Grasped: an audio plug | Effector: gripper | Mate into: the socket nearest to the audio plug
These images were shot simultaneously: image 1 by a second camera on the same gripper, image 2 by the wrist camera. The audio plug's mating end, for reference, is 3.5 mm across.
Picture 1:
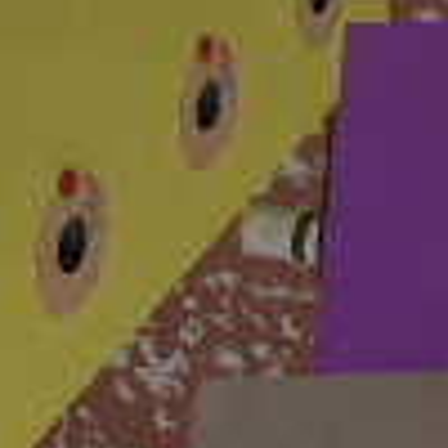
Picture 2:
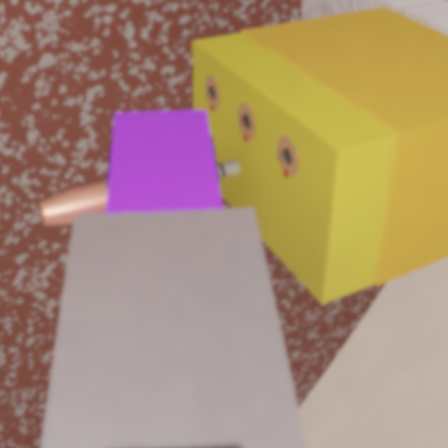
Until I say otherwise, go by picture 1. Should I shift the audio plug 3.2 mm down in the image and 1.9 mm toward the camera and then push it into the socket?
Yes. It's already straight, so go ahead.
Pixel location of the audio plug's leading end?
[246, 226]
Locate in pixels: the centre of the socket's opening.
[72, 244]
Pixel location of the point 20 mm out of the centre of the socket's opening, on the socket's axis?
[340, 291]
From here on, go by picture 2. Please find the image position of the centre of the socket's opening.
[287, 156]
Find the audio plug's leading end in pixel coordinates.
[237, 166]
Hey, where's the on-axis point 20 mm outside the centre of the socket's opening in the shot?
[212, 175]
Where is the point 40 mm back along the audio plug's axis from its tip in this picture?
[76, 205]
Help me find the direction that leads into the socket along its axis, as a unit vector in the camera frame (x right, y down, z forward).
[0.93, -0.18, 0.34]
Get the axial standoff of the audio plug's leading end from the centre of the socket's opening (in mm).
11.7 mm
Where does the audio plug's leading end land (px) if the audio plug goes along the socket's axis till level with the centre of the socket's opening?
[280, 155]
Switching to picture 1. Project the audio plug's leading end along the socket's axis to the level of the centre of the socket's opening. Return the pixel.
[94, 200]
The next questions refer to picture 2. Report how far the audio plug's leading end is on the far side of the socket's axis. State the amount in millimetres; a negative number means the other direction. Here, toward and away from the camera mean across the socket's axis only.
3.7
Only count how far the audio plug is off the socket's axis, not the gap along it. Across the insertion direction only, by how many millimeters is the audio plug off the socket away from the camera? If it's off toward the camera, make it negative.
+3.7 mm
